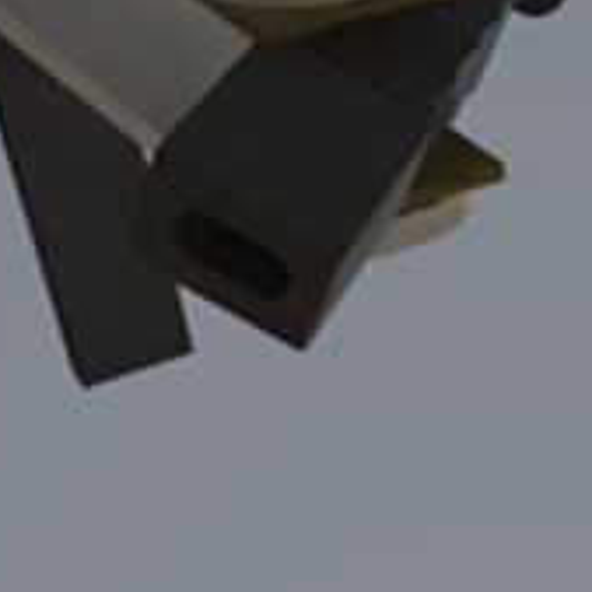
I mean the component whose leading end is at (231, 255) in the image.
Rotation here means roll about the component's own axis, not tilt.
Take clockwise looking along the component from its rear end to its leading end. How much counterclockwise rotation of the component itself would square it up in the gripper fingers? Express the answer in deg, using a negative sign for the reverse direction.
-31
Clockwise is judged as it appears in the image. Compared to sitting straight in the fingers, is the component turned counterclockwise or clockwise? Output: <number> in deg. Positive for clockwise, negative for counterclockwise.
31
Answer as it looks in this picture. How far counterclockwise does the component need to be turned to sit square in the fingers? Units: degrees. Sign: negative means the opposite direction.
31
